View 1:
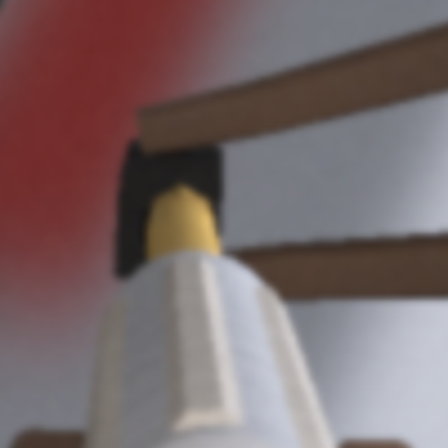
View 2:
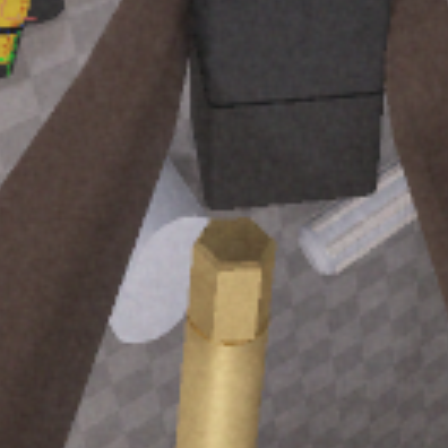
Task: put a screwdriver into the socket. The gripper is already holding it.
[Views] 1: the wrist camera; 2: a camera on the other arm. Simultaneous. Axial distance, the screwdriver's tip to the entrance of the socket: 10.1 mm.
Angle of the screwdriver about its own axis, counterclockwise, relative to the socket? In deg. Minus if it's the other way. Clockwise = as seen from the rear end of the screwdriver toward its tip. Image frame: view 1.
1
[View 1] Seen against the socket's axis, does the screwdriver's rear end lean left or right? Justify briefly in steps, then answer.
Tip at [179, 215]
50 mm back along its center line: [188, 293]
If it were straight, that would be at [169, 317]
The difference has a component of 18.5 px right
At about 8.18 px/mm, that's 18.5 / 8.18 = 2.3 mm
Its rear end leans asin(2.3 / 50) = 3° that way, so its tip points left
Answer: Right
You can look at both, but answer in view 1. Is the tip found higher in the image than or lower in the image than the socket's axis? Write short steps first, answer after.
Tip at [179, 215], socket at [168, 228]
Gap along the axis ≈ 10.1 mm
Pushed straight in, it lands at [181, 199]
Its miss has a component of 29.3 px up in the image
Scale that way ≈ 5.97 px/mm
Offset = 29.3 / 5.97 = 4.9 mm
Answer: Higher
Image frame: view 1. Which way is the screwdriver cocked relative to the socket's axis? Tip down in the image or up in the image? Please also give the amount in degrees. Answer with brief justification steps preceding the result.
Tip at [179, 215]
50 mm back along its center line: [188, 293]
If it were straight, that would be at [169, 317]
The difference has a component of 24.1 px up in the image
At about 7.83 px/mm, that's 24.1 / 7.83 = 3.1 mm
Its rear end leans asin(3.1 / 50) = 4° that way, so its tip points down in the image
Answer: 4 degrees down
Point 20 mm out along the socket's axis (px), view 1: [164, 263]
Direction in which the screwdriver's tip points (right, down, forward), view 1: [-0.05, -0.14, 0.99]
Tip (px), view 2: [235, 239]
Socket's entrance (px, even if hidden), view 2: [279, 150]
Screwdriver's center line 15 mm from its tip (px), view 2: [225, 348]
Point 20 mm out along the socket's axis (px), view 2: [273, 292]
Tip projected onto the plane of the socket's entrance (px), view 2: [237, 165]
